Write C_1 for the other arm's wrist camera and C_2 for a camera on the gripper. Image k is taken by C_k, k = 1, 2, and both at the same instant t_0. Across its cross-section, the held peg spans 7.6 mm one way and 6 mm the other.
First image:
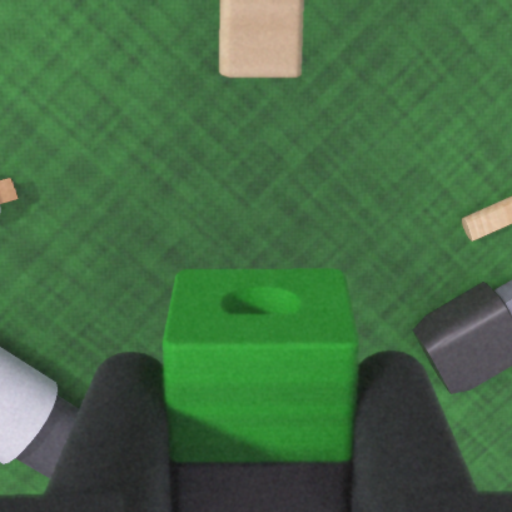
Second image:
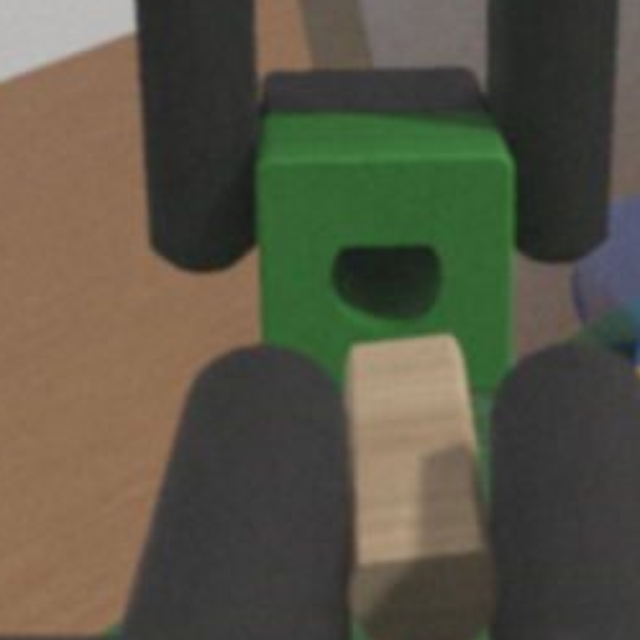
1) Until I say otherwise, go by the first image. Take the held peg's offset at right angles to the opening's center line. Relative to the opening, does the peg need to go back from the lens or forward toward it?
Back from the lens, 2.3 mm.
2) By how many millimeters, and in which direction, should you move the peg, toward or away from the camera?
2.3 mm away from the camera
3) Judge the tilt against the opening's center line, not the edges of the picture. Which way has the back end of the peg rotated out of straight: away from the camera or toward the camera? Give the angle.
Away from the camera, 2°
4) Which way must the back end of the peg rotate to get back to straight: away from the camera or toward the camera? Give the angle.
Toward the camera, 2°
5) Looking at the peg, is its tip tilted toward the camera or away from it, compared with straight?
toward
